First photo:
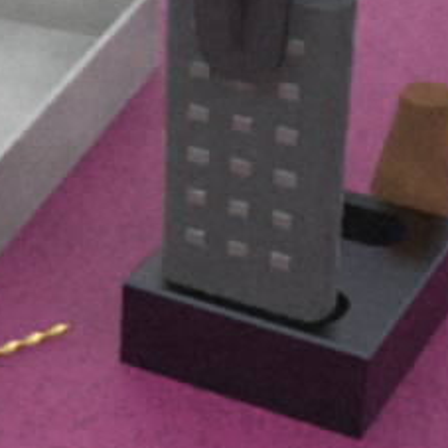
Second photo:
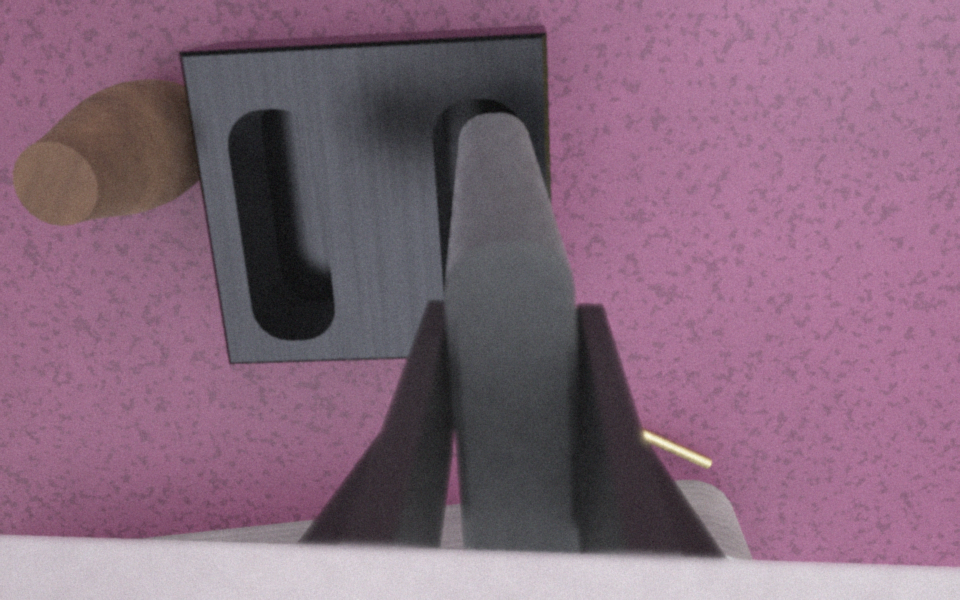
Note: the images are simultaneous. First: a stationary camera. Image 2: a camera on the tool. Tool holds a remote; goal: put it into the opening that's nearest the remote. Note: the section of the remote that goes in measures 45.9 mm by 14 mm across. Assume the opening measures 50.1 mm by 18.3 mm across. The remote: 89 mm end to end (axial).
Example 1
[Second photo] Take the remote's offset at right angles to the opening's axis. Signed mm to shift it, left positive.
3.3 mm
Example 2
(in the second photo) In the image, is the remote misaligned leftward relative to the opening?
No
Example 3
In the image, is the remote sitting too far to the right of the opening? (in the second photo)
Yes
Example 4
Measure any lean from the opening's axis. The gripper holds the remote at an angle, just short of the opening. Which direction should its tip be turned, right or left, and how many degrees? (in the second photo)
Right, 3 degrees
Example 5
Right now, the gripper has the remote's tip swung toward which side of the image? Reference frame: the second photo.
Left
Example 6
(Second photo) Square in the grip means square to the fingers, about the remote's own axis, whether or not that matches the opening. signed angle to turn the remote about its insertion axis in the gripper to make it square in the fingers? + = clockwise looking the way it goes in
+4°
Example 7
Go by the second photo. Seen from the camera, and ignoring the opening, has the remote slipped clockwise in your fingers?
No
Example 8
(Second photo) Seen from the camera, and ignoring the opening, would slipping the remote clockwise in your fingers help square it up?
Yes
